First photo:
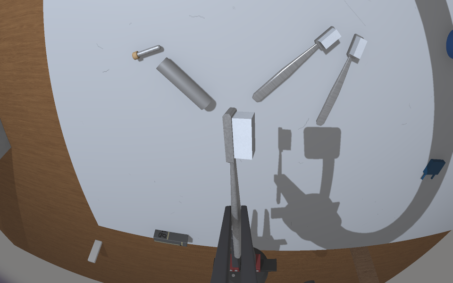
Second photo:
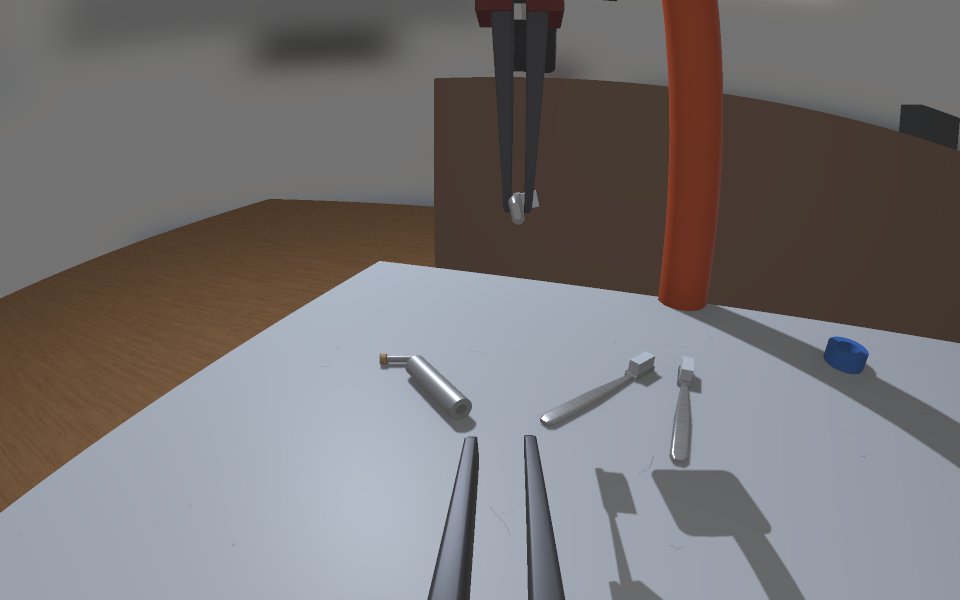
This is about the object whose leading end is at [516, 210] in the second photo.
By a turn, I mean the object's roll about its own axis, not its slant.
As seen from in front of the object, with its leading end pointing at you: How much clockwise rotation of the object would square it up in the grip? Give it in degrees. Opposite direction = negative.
13

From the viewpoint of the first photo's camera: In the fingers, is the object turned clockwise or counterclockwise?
clockwise

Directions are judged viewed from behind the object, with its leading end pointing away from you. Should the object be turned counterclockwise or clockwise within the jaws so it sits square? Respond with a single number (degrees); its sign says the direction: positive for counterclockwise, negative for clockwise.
13

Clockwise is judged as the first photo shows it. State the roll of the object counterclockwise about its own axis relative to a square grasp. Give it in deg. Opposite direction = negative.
-13
